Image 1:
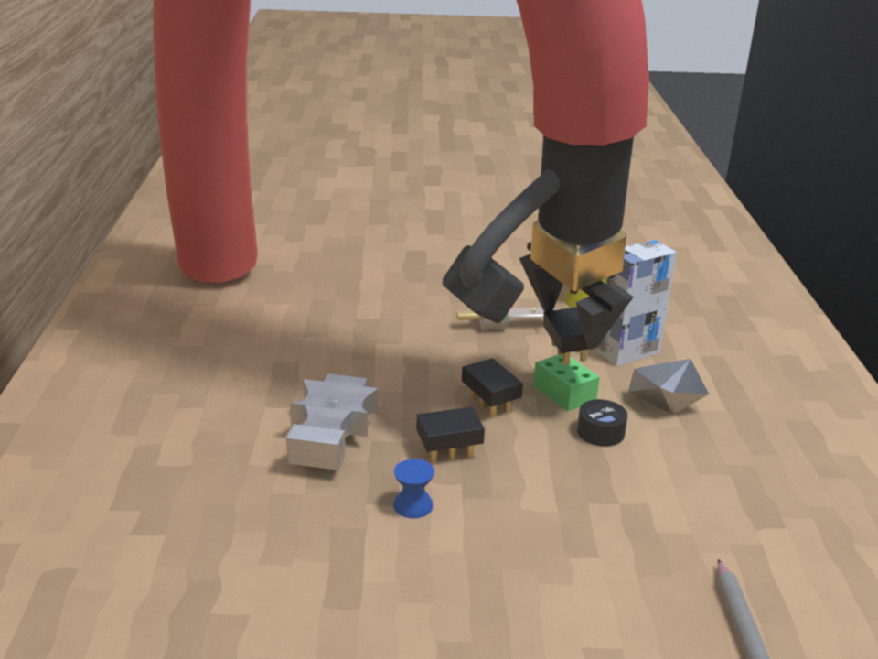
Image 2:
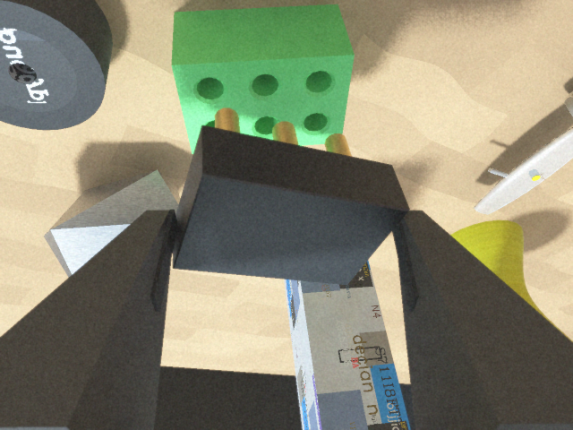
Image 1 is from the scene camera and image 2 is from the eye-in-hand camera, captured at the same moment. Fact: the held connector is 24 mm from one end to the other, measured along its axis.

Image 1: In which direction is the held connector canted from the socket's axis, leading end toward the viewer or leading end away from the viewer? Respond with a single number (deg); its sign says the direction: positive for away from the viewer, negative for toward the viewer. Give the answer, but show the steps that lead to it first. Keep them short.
Leading end at (568, 352)
20 mm back along its center line: (569, 327)
If it were straight, that would be at (571, 326)
The difference has a component of 0.6 px toward the viewer
At about 0.71 px/mm, that's 0.6 / 0.71 = 0.8 mm
Its back end leans asin(0.8 / 20) = 2° that way, so its leading end points away from the viewer
Answer: +2

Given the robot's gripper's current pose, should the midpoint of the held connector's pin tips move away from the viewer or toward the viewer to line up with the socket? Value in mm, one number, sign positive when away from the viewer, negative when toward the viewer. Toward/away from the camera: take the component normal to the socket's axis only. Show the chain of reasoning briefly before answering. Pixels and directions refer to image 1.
Image 1: leading end at (568, 352), socket at (567, 369)
Image 2: leading end at (273, 151), socket at (266, 108)
Let g be the gap along the axis, d the offset away from image 1's camera, and s the offset to the right in image 1
s ≈ -0.1 mm
In image 1 it looks 11.9 mm out along the axis: 0.86 g + 0.51 d = 11.9
In image 2 it looks 0.4 mm across the axis (right is positive): 0.67 d - 0.74 s = 0.4
Solving: g = 13.5 mm, d = 0.5 mm
Answer: -0.5

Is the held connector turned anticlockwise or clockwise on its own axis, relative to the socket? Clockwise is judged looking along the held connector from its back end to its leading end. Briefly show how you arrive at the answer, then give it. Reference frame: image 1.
Across its leading end, its midline runs from (558, 353) to (579, 350)
Matched to the socket, that would run from (560, 355) to (577, 348)
So it's rolled about 21° clockwise
Answer: Clockwise

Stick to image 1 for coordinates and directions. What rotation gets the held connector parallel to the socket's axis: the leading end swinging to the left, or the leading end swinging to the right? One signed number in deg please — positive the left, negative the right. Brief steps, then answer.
Leading end at (568, 352)
20 mm back along its center line: (569, 327)
If it were straight, that would be at (571, 326)
The difference has a component of 2.1 px to the left
At about 1.49 px/mm, that's 2.1 / 1.49 = 1.4 mm
Its back end leans asin(1.4 / 20) = 4° that way, so its leading end points to the right
Answer: +4

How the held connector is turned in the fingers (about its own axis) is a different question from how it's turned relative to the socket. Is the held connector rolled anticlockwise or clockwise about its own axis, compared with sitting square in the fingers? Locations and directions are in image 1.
Clockwise
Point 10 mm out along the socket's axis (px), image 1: (568, 356)
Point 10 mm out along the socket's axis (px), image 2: (270, 139)
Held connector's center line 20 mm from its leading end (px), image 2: (285, 223)
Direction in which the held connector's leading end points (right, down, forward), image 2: [-0.14, -0.76, 0.63]
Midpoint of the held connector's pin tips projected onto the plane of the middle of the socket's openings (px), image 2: (268, 109)
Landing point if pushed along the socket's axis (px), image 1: (567, 369)
